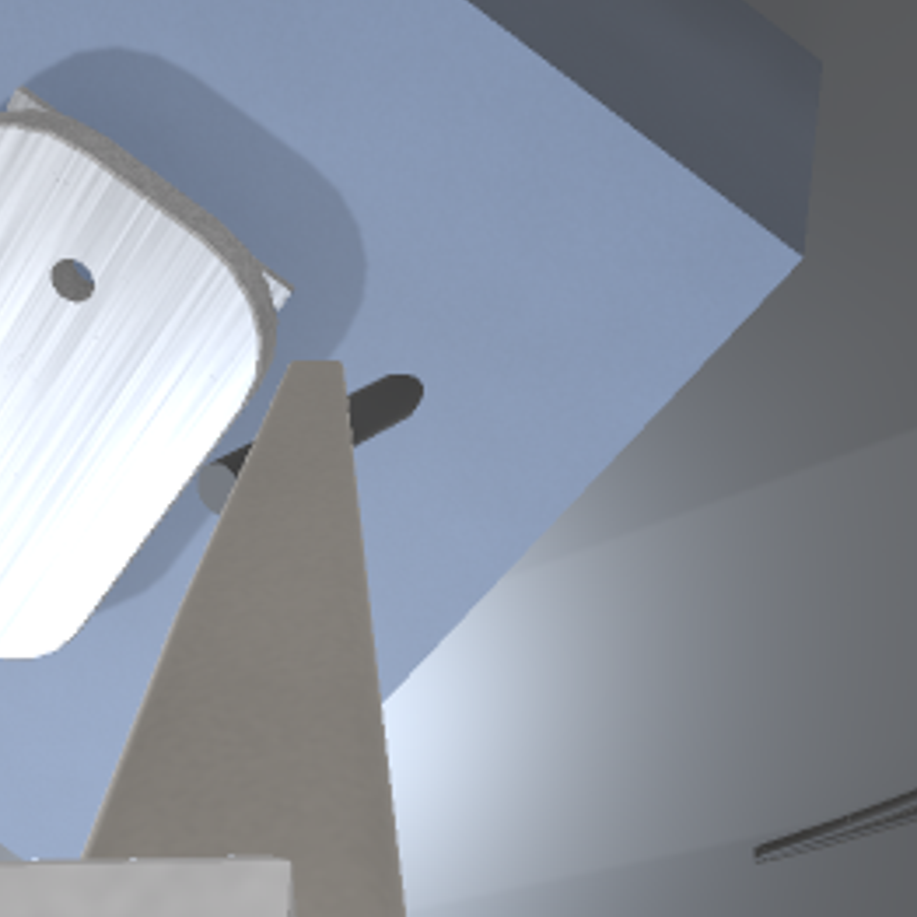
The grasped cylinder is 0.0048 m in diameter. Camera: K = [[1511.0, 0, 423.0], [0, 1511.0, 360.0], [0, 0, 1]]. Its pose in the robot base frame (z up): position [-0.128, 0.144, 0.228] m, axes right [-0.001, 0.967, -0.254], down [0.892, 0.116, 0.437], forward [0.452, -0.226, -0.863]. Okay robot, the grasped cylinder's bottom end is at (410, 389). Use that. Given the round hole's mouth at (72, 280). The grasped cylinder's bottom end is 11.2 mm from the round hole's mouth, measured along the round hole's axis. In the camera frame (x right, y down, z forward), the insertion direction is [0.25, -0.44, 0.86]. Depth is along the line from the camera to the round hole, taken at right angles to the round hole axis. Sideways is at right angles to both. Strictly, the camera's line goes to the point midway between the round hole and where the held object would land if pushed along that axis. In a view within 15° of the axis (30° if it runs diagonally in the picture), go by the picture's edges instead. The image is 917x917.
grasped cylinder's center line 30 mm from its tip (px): (233, 482)
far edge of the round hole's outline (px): (61, 295)
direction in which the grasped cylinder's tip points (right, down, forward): [0.51, -0.25, 0.83]
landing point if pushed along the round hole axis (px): (437, 343)
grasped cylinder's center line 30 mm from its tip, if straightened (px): (319, 547)
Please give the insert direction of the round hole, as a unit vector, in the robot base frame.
[0.00, 0.00, -1.00]
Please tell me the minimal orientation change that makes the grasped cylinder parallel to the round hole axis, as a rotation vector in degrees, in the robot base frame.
[-16, 9, 0]
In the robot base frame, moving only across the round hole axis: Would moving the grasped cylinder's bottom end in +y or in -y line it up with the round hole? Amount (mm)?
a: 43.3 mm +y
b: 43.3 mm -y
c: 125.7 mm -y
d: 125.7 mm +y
b
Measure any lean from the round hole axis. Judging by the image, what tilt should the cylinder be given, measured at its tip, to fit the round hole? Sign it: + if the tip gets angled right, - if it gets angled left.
-18°
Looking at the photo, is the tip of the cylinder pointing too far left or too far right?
It's pointing too far right.
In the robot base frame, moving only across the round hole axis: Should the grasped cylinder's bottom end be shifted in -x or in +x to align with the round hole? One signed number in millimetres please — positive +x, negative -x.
-2.5
